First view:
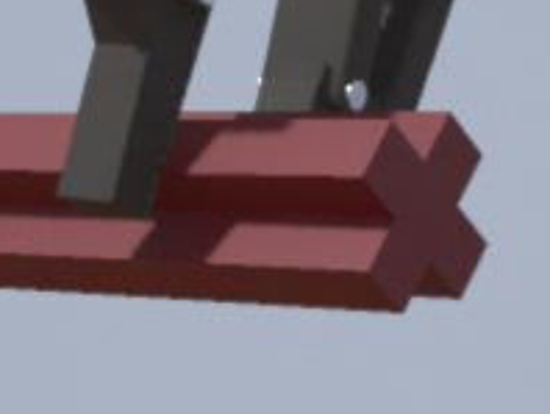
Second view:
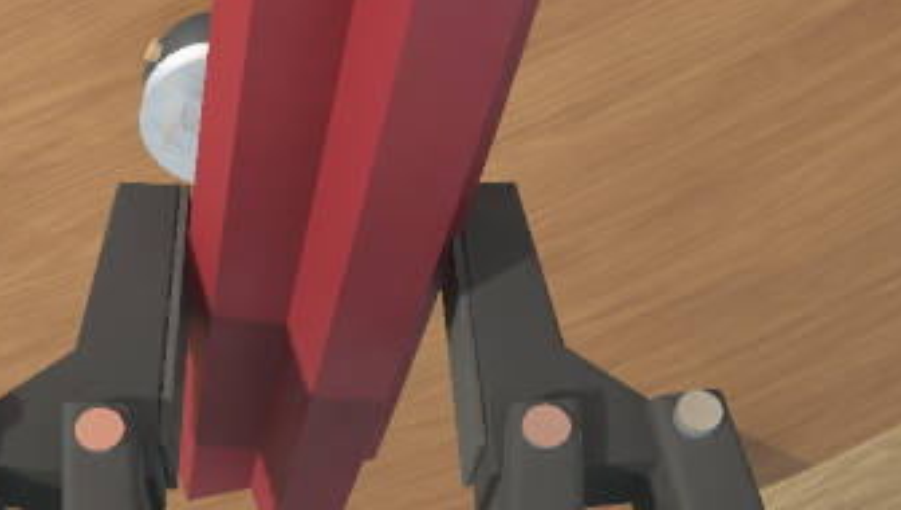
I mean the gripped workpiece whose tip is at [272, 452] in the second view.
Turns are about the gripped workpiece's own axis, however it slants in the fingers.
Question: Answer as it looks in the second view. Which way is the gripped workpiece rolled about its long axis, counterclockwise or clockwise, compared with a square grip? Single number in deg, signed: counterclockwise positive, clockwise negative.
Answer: +18.3

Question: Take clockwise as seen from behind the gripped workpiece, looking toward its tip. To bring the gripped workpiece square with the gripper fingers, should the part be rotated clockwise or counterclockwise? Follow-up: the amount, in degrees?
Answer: 18.3° clockwise
